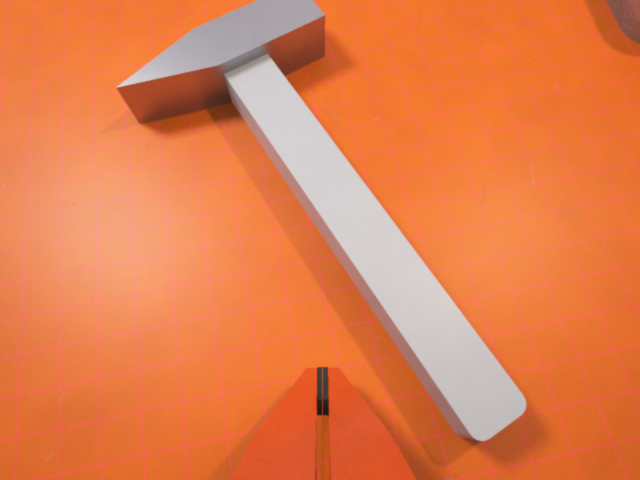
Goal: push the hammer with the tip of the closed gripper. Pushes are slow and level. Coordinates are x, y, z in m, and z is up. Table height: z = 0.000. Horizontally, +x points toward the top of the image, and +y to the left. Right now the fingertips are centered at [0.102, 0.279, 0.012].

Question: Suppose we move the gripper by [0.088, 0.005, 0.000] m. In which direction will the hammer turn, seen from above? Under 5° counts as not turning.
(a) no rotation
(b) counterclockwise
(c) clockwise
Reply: b
